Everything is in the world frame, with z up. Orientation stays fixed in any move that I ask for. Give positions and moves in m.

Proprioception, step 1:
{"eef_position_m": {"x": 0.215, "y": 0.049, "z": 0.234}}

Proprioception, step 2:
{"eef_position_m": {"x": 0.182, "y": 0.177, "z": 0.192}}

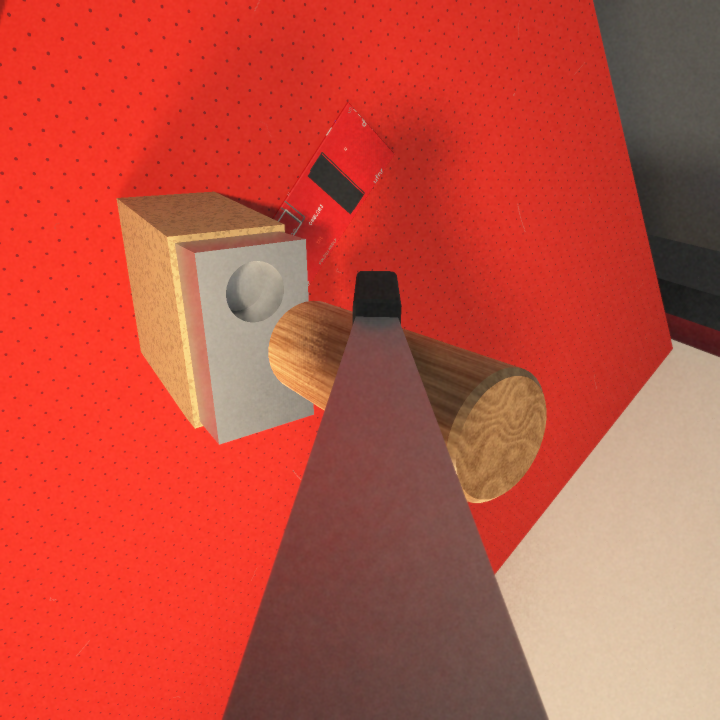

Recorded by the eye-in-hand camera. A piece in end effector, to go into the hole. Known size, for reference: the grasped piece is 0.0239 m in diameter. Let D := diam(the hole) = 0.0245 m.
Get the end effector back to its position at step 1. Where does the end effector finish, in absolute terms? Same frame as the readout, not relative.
{"x": 0.215, "y": 0.049, "z": 0.234}
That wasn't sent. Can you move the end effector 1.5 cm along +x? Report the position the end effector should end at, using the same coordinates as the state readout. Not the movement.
{"x": 0.197, "y": 0.177, "z": 0.192}
